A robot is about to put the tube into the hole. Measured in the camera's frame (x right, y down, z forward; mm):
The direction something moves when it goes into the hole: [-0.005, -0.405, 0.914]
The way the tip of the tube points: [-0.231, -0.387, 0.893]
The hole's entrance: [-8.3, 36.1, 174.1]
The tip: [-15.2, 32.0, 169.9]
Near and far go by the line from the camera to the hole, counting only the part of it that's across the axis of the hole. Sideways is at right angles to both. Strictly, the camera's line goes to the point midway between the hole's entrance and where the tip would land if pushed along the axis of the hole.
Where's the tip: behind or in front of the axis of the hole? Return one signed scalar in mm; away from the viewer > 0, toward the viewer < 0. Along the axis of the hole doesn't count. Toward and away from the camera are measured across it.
-4.7
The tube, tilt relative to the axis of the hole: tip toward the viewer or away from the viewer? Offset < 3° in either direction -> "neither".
neither
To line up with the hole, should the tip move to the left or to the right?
right
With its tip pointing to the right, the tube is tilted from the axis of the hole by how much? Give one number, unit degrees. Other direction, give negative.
-13
